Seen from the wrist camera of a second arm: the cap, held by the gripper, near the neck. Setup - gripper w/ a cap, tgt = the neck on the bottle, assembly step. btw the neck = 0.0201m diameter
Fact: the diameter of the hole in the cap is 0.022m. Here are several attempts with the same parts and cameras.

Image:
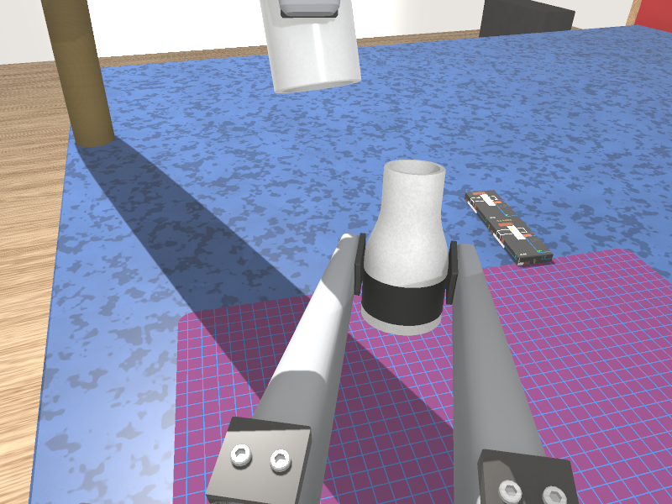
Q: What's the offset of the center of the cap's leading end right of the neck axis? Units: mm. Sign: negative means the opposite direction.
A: -31.6
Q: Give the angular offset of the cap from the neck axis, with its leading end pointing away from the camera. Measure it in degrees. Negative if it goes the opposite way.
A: -9
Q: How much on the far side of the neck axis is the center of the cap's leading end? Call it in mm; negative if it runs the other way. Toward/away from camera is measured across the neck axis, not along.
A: -4.0

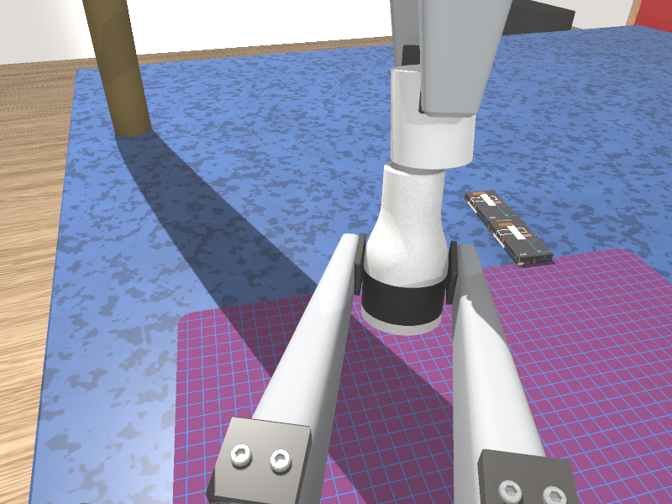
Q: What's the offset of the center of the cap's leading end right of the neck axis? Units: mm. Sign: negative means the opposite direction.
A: 4.9
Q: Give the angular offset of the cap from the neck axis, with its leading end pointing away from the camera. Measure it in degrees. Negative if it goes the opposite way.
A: 1
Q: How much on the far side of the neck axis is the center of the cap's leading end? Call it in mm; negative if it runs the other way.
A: 2.2

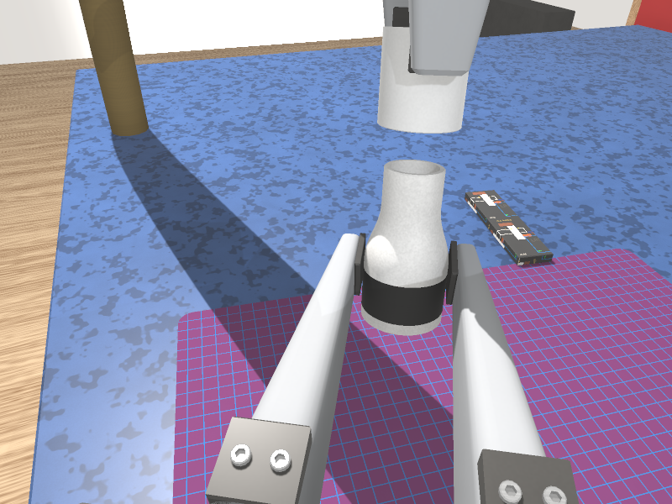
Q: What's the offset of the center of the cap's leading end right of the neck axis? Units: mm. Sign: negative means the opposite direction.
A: 0.0
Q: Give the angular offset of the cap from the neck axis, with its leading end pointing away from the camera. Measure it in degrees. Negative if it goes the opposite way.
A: 0
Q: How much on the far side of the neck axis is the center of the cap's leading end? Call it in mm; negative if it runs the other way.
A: 0.0

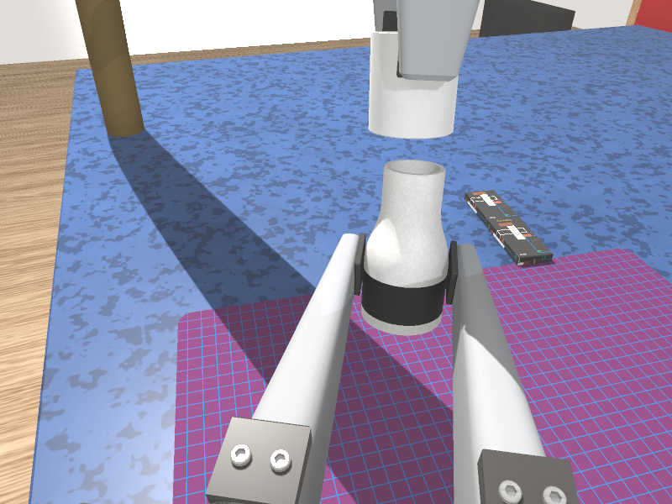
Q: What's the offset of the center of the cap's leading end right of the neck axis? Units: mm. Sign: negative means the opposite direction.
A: -2.5
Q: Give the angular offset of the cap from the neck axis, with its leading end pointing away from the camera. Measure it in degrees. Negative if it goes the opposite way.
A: 1
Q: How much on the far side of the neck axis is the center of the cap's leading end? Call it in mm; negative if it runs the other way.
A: -1.9

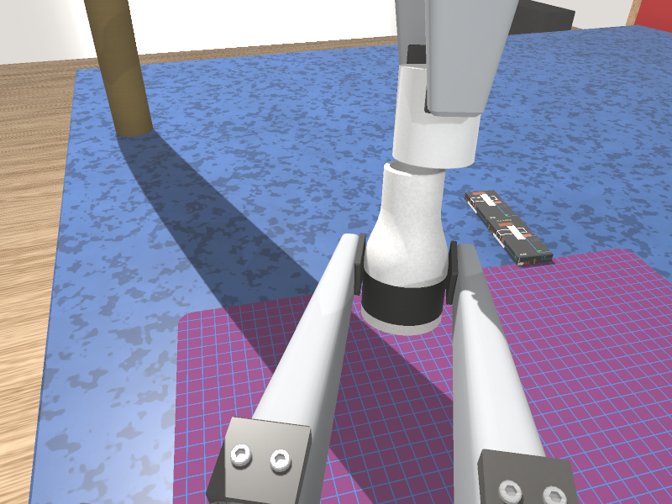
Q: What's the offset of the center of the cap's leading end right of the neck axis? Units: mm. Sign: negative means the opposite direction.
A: 5.4
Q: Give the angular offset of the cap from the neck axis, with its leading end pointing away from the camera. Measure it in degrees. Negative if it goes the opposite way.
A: 0
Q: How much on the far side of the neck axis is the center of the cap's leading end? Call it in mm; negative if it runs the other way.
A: 2.0

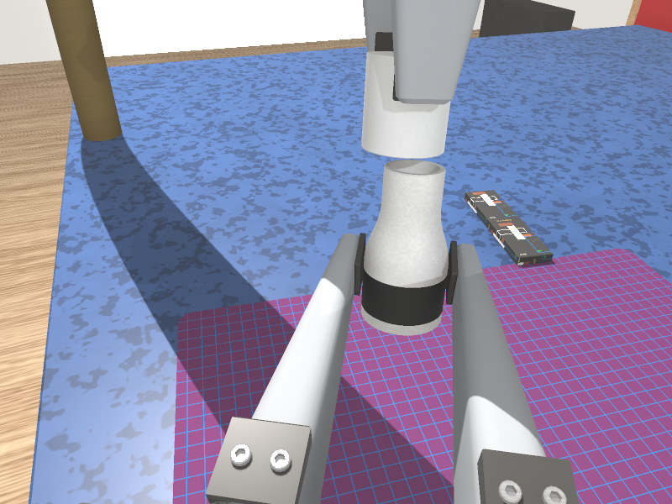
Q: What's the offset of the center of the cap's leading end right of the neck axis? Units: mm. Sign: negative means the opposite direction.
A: -4.5
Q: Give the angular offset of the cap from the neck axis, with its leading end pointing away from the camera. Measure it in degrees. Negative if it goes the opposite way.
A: 0
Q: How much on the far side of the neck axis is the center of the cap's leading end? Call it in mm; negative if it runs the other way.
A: -1.3

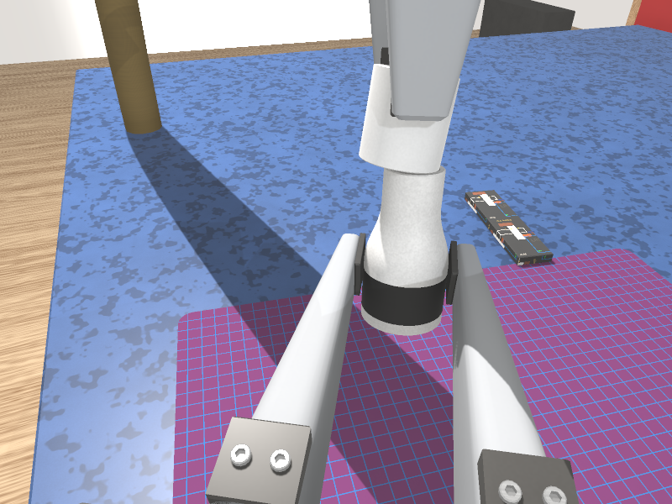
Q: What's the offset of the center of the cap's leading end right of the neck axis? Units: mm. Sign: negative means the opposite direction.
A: -5.3
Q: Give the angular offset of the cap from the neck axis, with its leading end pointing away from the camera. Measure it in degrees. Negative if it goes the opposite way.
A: -2
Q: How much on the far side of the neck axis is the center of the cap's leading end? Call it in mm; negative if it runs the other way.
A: -1.6

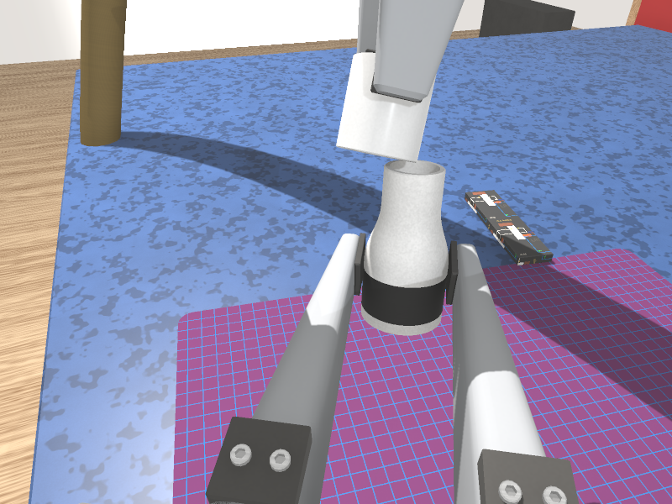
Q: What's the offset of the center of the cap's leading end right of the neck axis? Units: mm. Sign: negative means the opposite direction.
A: -12.7
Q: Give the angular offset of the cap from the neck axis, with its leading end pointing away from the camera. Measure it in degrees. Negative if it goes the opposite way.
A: -15
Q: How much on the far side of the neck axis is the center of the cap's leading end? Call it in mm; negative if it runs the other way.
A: -2.8
